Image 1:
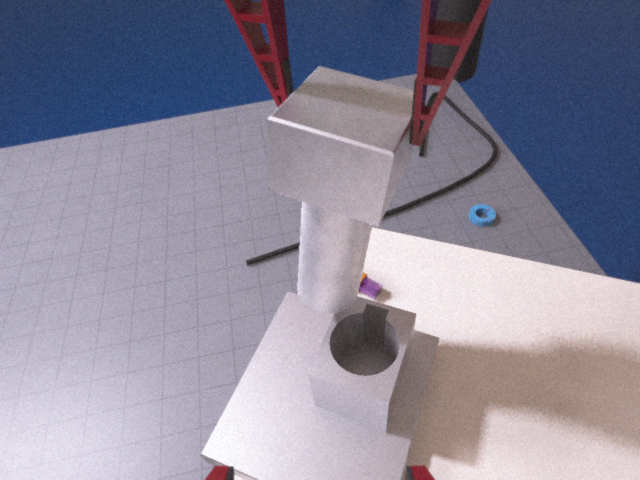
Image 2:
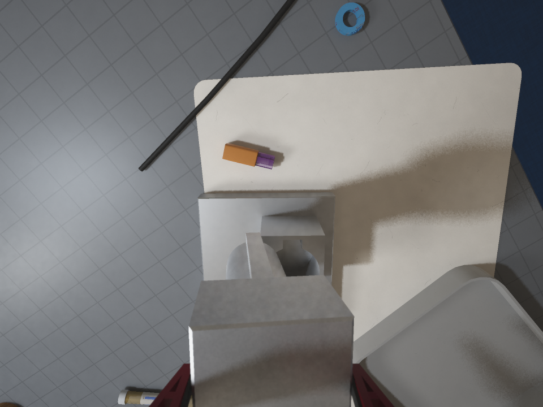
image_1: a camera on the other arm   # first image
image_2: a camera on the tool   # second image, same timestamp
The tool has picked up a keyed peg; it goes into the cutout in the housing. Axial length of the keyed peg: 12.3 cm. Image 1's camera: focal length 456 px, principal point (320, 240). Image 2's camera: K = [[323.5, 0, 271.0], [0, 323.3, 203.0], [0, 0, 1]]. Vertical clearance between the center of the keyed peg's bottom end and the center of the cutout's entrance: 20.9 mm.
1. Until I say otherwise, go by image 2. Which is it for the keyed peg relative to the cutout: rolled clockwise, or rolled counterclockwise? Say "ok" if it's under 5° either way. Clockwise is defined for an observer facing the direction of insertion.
ok

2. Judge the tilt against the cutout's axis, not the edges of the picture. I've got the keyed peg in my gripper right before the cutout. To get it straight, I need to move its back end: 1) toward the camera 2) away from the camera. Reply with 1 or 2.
2

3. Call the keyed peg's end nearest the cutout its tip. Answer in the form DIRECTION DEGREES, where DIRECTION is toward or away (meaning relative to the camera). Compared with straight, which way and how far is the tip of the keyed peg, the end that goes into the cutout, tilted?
away 6.3

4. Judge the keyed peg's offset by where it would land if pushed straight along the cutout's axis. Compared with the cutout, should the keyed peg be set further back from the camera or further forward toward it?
Further back

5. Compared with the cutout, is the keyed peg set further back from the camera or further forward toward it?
Further forward

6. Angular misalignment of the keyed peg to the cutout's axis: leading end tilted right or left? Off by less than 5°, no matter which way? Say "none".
Left

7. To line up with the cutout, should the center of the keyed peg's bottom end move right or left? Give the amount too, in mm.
Right, 28.3 mm
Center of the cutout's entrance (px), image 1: (364, 342)
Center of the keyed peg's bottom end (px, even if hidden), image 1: (327, 289)
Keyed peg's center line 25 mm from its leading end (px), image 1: (331, 261)
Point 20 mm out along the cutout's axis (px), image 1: (364, 325)
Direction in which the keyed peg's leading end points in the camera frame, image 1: [-0.07, 0.69, 0.72]
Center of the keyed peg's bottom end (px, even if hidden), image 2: (253, 266)
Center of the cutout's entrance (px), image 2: (292, 272)
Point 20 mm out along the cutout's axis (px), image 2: (294, 285)
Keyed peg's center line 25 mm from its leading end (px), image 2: (255, 280)
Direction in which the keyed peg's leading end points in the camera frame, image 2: [-0.11, -0.15, 0.98]
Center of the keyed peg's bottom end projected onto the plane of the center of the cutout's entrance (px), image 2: (254, 253)
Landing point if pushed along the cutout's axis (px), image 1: (329, 307)

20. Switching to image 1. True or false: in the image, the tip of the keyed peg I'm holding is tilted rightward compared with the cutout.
False

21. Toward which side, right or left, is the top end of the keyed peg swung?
right
